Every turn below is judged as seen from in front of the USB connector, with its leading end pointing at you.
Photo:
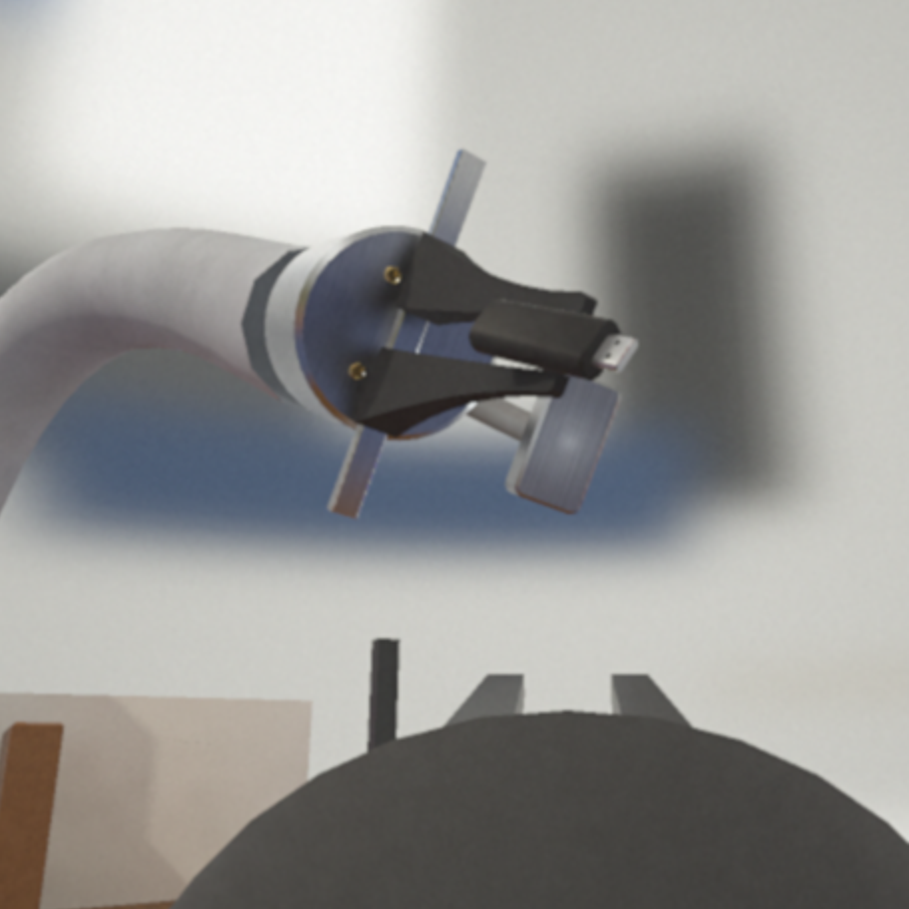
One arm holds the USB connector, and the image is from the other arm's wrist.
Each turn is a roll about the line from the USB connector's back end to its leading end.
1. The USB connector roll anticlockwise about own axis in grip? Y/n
No
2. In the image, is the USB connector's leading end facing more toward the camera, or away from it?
Toward
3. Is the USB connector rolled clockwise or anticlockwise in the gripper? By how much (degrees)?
Clockwise, 20 deg
